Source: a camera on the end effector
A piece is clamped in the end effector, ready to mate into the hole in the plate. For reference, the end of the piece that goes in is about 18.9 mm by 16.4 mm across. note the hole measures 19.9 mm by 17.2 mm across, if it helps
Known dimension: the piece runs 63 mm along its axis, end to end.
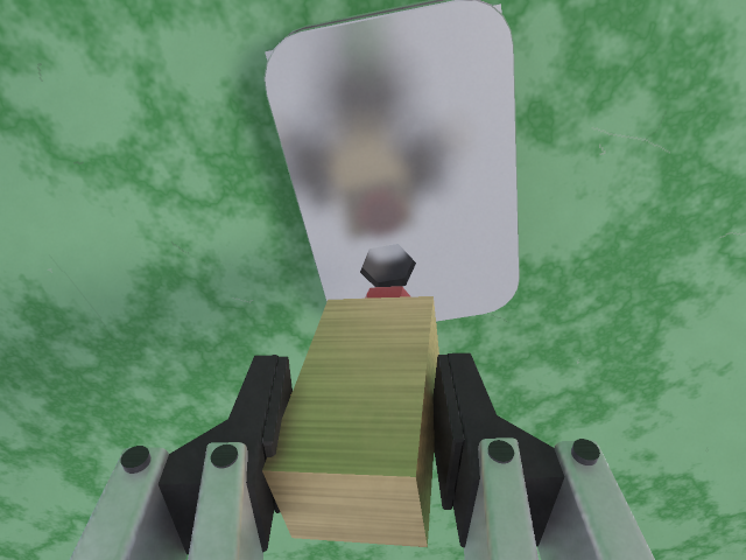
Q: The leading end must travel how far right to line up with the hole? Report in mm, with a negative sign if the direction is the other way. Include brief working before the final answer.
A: Leading end at [390, 308], hole at [388, 267]
Gap along the axis ≈ 29.8 mm
Pushed straight in, it lands at [386, 257]
Its miss has a component of 0.9 px left
Scale that way ≈ 2.91 px/mm
Offset = 0.9 / 2.91 = 0.3 mm
Final answer: 0.3
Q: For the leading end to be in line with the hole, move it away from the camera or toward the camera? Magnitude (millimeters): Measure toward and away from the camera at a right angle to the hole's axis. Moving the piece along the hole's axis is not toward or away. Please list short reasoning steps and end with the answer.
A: Leading end at [390, 308], hole at [388, 267]
Gap along the axis ≈ 29.8 mm
Pushed straight in, it lands at [386, 257]
Its miss has a component of 10.4 px toward the camera
Scale that way ≈ 2.5 px/mm
Offset = 10.4 / 2.5 = 4.2 mm
Final answer: 4.2 mm away
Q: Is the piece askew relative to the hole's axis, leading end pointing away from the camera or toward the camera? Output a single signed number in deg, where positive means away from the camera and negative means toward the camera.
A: -1
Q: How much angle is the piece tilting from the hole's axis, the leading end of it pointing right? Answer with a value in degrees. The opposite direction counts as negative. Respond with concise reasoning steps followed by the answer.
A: Leading end at [390, 308]
50 mm back along its center line: [360, 452]
If it were straight, that would be at [400, 449]
The difference has a component of 40.8 px left
At about 4.76 px/mm, that's 40.8 / 4.76 = 8.6 mm
Its back end leans asin(8.6 / 50) = 10° that way, so its leading end points right
Final answer: 10
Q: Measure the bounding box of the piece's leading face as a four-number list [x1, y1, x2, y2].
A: [361, 286, 419, 329]
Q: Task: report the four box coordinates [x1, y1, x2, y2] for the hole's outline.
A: [361, 244, 415, 289]
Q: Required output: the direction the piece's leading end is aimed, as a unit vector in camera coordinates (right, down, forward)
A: [0.15, -0.57, 0.81]
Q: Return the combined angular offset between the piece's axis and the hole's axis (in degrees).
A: 10
